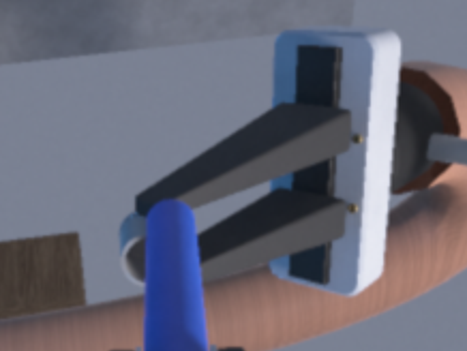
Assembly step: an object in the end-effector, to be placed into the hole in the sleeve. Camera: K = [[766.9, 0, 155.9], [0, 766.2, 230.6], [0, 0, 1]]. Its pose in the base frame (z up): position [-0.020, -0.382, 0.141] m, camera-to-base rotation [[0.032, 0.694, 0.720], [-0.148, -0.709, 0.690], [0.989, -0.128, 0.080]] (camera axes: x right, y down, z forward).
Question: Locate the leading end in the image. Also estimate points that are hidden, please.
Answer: (170, 221)
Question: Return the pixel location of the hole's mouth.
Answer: (149, 260)
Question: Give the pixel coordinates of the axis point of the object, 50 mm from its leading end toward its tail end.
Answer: (173, 297)
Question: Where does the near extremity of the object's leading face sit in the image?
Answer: (166, 199)
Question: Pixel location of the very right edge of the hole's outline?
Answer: (173, 255)
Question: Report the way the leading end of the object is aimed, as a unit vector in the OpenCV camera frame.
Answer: [0.00, -0.44, 0.90]
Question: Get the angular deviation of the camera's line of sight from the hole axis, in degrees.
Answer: 22°
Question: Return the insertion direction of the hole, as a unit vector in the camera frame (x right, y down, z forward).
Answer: [-0.07, -0.34, 0.94]
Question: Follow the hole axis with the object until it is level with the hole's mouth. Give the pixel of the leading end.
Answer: (170, 219)
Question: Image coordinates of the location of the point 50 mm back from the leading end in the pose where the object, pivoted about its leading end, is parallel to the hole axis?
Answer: (186, 280)
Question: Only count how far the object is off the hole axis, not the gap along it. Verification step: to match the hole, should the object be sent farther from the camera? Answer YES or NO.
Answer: YES
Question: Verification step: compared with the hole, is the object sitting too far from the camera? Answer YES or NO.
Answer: NO
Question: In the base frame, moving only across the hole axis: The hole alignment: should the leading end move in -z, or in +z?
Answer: -z
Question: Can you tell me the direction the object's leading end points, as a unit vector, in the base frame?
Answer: [0.34, 0.93, 0.13]
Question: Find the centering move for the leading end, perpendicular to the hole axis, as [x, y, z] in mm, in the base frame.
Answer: [12.9, -5.8, -8.6]
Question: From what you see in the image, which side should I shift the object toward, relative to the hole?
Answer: The left
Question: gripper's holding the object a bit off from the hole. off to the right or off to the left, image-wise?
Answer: to the right
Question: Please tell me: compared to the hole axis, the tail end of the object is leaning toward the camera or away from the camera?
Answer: away
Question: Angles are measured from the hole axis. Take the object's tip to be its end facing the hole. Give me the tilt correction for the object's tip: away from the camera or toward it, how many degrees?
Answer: Away from the camera, 5°
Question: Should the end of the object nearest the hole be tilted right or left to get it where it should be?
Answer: left
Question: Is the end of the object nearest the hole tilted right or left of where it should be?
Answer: right
